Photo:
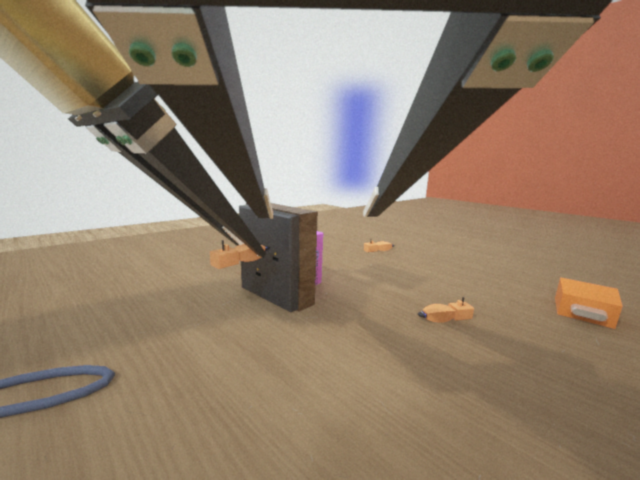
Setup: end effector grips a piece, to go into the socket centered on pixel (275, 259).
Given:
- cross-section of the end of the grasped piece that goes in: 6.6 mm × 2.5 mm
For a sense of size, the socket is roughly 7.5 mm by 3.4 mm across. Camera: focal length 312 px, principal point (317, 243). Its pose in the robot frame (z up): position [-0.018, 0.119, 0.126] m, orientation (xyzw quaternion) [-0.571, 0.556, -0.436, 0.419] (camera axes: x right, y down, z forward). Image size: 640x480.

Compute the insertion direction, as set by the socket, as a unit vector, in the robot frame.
[0.74, -0.68, 0.00]
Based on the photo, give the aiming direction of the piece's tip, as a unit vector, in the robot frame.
[0.73, -0.68, 0.00]
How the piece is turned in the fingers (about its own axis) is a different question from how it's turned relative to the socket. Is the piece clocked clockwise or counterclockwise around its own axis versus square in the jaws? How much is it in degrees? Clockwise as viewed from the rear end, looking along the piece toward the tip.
Can't tell exactly from this view: somewhere between 15.0 deg clockwise and 32.0 deg counterclockwise. I'd look again from closer, or from another side.
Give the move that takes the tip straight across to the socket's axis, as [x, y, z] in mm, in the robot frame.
[0.5, 0.5, -11.5]
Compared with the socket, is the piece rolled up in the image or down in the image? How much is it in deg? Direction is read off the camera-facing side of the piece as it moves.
Can't tell exactly from this view: probably between 18.0 deg up and 29.0 deg down. A closer look or another angle would help.
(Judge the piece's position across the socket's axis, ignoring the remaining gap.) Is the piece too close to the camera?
Yes.
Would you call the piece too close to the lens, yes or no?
Yes
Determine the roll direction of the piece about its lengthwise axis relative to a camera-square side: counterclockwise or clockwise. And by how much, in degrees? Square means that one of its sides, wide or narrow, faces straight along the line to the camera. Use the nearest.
Can't tell exactly from this view: somewhere between 54.0 deg clockwise and 7.0 deg clockwise. I'd look again from closer, or from another side.
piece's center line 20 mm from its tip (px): (247, 252)
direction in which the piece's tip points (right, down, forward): [0.68, -0.17, 0.71]
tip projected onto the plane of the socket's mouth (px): (276, 245)
